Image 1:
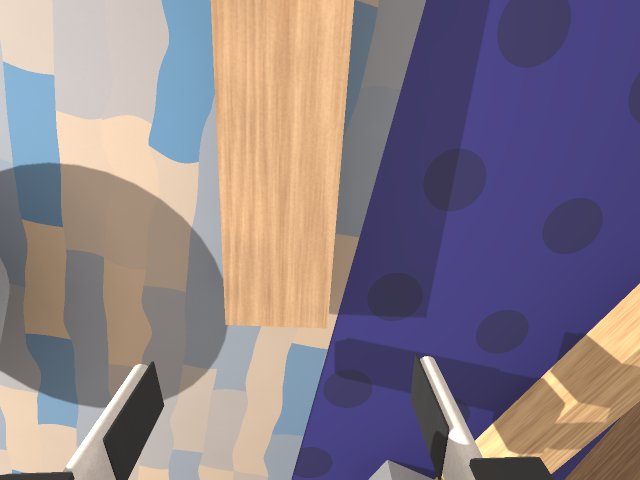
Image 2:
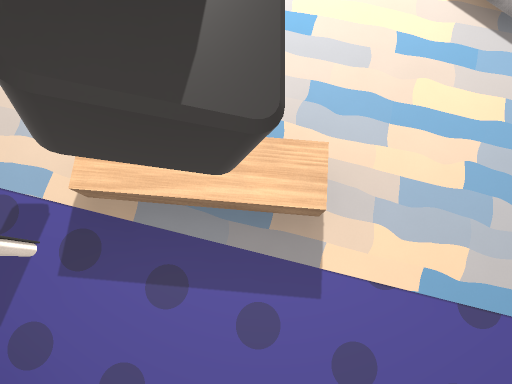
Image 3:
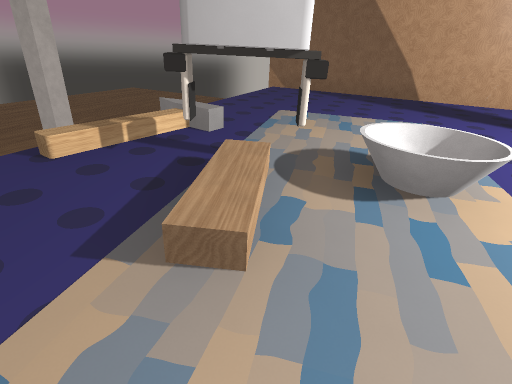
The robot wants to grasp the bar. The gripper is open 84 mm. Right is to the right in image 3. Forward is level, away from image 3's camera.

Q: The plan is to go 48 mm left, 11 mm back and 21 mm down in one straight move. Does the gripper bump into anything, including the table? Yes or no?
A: Yes
